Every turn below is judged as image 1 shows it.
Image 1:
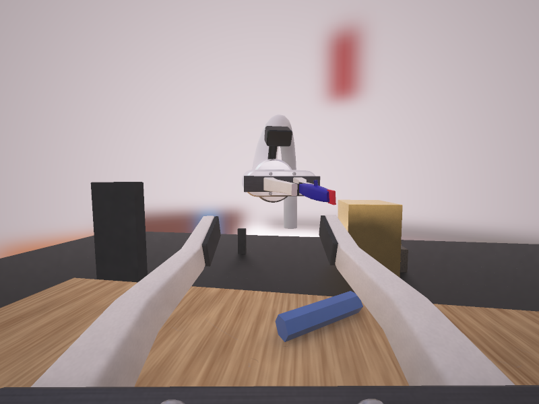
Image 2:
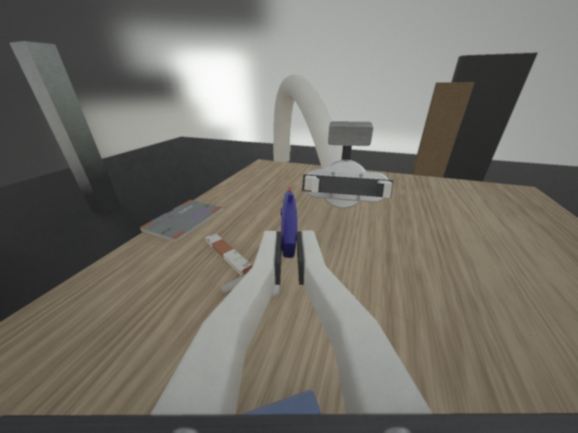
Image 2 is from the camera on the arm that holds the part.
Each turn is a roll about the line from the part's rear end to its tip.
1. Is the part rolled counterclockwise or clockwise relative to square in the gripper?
counterclockwise
